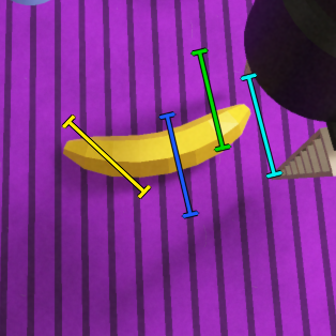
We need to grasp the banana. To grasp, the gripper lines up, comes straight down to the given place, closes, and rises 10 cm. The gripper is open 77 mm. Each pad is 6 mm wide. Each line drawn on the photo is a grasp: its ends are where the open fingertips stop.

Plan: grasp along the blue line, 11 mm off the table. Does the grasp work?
Yes
